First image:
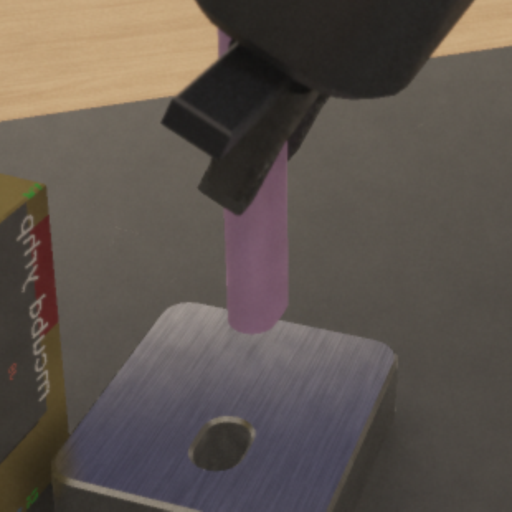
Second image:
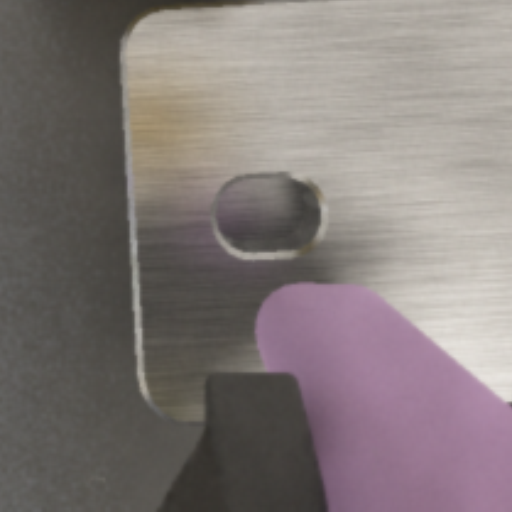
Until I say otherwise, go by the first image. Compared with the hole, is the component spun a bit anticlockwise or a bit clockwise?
clockwise
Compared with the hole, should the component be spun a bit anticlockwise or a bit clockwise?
anticlockwise
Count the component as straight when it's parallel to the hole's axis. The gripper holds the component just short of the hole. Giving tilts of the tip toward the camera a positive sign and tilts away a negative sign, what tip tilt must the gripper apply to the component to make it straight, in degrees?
+1.8°
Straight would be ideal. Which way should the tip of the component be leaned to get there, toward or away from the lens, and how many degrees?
Toward the lens, 1.8°
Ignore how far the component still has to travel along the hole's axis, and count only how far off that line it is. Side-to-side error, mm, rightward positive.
8.8 mm
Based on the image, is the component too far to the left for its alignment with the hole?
No
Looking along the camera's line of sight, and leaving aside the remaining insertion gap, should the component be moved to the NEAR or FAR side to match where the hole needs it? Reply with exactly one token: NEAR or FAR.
FAR
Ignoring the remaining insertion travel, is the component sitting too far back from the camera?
No.
